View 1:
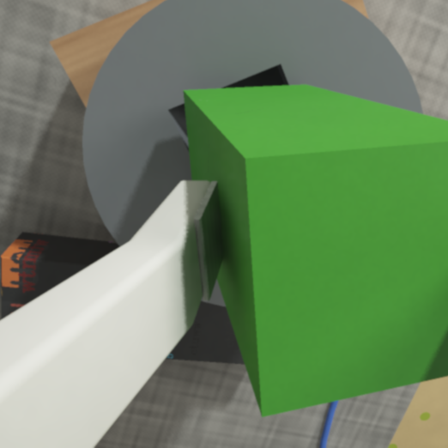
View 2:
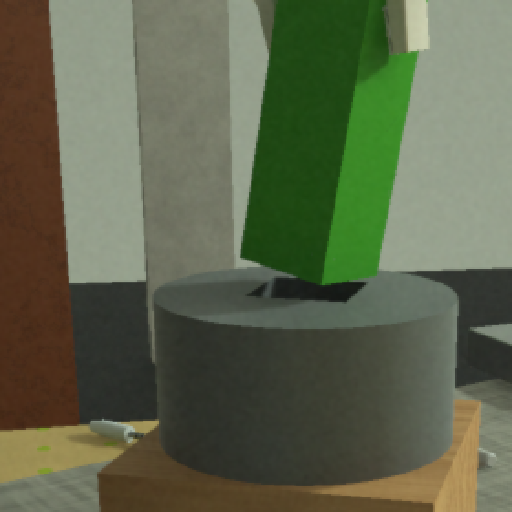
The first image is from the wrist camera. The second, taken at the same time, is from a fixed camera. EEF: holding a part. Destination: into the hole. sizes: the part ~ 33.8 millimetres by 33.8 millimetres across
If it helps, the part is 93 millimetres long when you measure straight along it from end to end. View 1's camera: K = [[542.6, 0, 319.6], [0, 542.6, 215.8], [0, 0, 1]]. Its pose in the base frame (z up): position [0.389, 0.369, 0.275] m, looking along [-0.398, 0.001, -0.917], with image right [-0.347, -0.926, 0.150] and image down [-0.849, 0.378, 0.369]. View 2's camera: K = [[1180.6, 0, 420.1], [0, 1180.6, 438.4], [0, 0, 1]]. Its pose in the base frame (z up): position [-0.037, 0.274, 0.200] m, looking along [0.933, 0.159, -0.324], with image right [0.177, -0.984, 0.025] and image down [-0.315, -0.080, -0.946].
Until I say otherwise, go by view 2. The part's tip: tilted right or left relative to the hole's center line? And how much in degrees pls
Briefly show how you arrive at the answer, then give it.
Tip at (309, 267)
50 mm back along its center line: (333, 119)
If it were straight, that would be at (308, 115)
The difference has a component of 25.5 px right
At about 3.06 px/mm, that's 25.5 / 3.06 = 8.3 mm
Its tail end leans asin(8.3 / 50) = 10° that way, so its tip points left
Final answer: 10° left
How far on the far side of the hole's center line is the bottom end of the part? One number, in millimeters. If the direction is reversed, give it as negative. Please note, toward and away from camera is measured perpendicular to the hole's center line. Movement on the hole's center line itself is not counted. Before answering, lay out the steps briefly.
View 2: tip at (309, 267), hole at (308, 288)
View 1: tip at (250, 148), hole at (248, 141)
Let g be the gap along the axis, d the offset away from view 2's camera, and s the offset to the right in view 2
s ≈ 0.2 mm
In view 2 it looks 7.4 mm out along the axis: 0.98 g + 0.2 d = 7.4
In view 1 it looks 1.9 mm out along the axis: 0.24 g - 0.82 d - 0.51 s = 1.9
Solving: g = 7.6 mm, d = -0.2 mm
Final answer: -0.2
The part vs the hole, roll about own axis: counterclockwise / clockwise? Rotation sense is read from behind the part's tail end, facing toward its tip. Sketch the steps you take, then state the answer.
Across its tip, its midline runs from (270, 254) to (349, 280)
Matched to the hole, that would run from (262, 256) to (356, 278)
So it's rolled about 20° clockwise
Final answer: Clockwise
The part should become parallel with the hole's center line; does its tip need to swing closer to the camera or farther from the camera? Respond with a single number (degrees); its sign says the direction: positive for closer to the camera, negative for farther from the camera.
2
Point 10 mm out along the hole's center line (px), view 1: (249, 150)
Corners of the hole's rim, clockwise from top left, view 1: (167, 109), (280, 63), (322, 171), (219, 213)
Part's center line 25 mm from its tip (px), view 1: (269, 166)
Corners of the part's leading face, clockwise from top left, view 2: (239, 257), (298, 250), (376, 276), (321, 285)
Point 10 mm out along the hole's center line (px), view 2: (308, 259)
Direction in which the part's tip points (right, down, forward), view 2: [-0.19, 0.92, 0.34]
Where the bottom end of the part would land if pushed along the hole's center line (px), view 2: (309, 289)
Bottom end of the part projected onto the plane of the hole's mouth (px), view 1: (249, 141)
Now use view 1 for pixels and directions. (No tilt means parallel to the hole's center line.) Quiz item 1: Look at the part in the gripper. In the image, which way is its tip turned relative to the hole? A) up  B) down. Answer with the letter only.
B
